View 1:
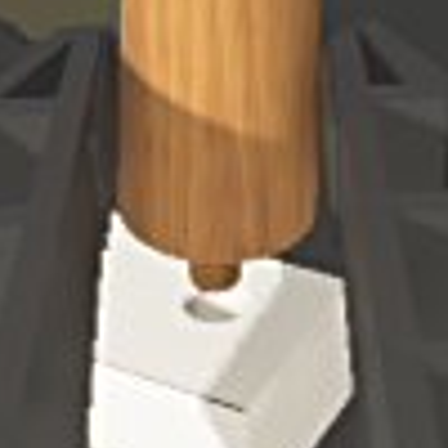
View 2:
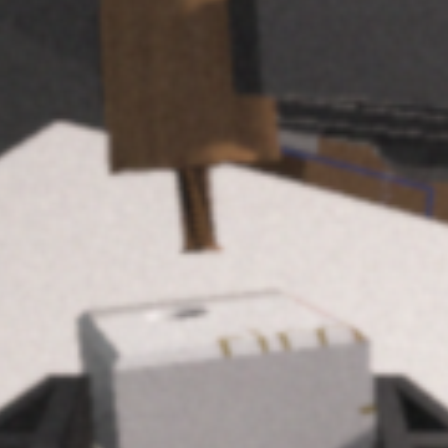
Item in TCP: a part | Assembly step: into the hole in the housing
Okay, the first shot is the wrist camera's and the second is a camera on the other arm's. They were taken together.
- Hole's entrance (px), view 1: (215, 302)
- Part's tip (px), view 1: (214, 278)
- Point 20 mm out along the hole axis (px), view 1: (207, 158)
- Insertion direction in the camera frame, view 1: [0.01, 0.88, 0.48]
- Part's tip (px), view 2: (201, 252)
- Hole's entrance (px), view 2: (178, 313)
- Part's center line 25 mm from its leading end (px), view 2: (185, 54)
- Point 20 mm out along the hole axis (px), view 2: (165, 152)
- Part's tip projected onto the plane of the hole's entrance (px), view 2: (205, 307)
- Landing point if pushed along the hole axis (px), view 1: (218, 327)
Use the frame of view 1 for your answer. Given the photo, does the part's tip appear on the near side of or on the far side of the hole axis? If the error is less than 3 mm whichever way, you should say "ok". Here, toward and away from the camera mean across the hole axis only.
Near side
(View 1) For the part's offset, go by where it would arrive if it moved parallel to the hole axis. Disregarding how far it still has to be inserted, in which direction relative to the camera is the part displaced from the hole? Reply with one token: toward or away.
toward
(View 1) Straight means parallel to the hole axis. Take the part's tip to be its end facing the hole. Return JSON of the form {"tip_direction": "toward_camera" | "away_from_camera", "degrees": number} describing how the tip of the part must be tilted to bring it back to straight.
{"tip_direction": "toward_camera", "degrees": 3}
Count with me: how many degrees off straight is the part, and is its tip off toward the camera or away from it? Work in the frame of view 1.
3 degrees, away from the camera.
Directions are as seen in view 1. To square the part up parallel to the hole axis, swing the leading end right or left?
Right
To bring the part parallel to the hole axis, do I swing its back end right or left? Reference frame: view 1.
Left
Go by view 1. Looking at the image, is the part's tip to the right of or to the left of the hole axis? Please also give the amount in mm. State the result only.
0 mm
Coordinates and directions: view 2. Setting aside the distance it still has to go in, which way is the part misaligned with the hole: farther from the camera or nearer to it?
Farther
